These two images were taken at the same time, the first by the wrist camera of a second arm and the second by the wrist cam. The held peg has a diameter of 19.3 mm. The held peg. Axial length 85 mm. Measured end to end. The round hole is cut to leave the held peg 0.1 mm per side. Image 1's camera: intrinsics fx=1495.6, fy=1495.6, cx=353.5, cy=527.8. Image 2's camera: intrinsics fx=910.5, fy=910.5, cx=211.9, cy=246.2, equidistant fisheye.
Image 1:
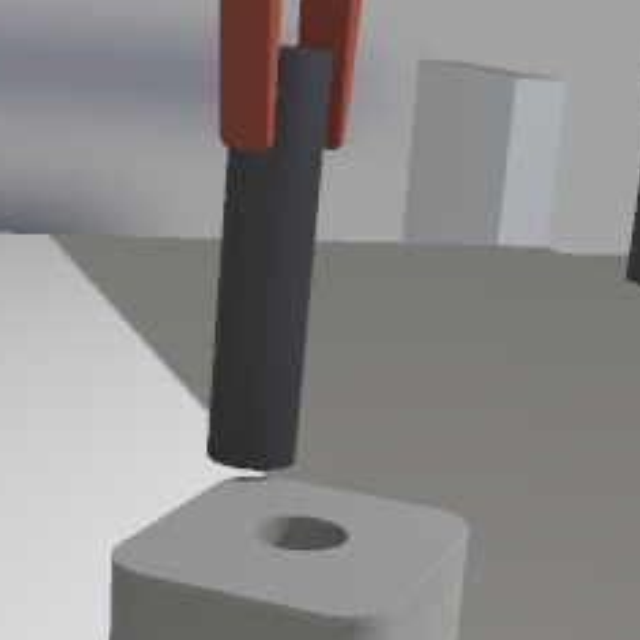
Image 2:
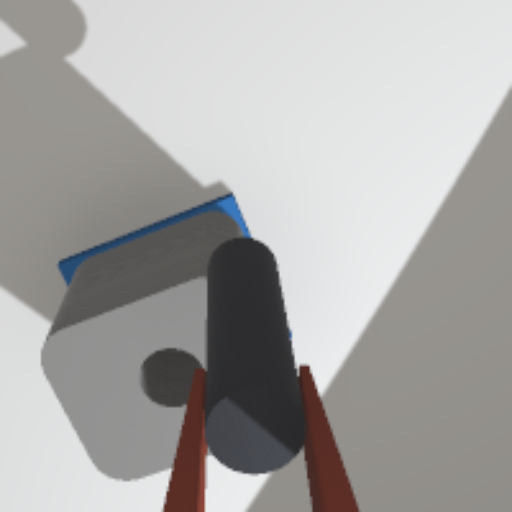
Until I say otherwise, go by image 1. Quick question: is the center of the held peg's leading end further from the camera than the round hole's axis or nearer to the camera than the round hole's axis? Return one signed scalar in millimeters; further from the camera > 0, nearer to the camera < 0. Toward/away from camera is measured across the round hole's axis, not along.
39
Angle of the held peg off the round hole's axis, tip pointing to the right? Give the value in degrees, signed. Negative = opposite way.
-1
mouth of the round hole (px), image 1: (298, 532)
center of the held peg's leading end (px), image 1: (250, 456)
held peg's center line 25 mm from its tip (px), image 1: (259, 344)
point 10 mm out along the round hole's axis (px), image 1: (302, 483)
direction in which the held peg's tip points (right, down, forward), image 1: [-0.10, 0.94, 0.34]
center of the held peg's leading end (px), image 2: (242, 270)
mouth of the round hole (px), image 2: (172, 378)
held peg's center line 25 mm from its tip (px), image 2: (245, 306)
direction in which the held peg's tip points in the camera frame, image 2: [0.00, -0.34, 0.94]
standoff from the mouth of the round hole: 3 mm
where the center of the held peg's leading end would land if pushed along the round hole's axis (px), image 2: (242, 267)
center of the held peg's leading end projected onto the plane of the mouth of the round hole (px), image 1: (250, 468)
